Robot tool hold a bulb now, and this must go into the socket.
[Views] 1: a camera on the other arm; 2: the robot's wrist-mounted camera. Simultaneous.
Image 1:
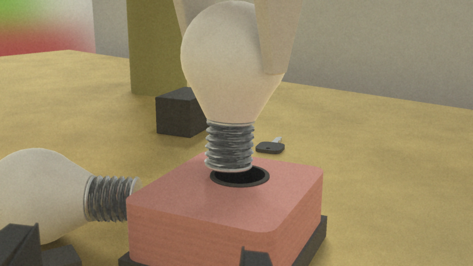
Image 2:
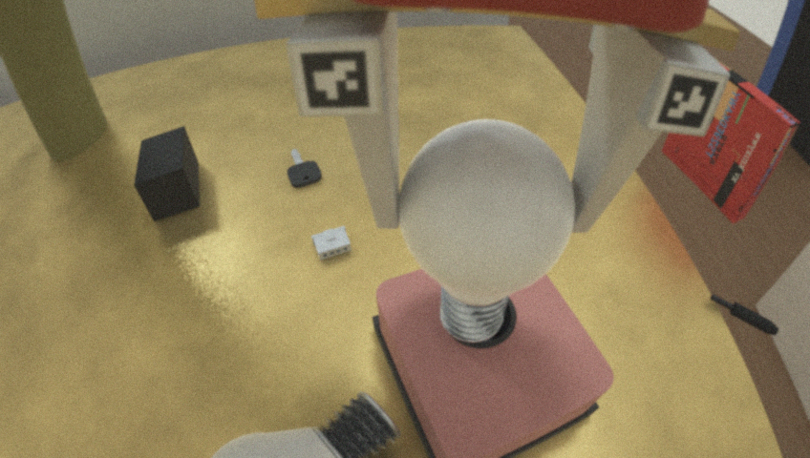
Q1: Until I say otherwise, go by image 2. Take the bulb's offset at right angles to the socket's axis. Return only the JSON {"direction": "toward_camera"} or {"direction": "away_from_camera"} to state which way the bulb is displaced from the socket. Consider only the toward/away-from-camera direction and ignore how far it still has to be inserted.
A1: {"direction": "toward_camera"}
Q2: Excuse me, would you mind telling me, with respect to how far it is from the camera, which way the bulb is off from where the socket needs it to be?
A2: Too near the camera
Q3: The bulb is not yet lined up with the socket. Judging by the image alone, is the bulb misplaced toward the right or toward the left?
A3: Toward the left
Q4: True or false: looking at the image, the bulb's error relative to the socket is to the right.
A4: False
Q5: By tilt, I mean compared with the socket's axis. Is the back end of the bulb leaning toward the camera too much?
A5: No
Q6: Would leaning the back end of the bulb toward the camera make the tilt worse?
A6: No
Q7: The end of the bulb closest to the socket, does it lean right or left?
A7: It leans right.
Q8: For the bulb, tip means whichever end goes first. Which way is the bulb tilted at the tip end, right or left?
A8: Right
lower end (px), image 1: (228, 166)
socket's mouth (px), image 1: (239, 174)
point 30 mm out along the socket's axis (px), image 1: (240, 119)
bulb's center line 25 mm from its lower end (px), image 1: (230, 119)
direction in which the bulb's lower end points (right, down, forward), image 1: [-0.05, 0.97, 0.22]
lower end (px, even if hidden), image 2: (471, 317)
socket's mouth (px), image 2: (479, 313)
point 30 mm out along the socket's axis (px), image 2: (489, 271)
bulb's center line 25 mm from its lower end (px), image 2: (477, 277)
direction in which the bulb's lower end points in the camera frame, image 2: [0.03, 0.75, 0.66]
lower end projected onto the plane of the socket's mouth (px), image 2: (470, 322)
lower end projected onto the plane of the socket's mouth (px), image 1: (228, 173)
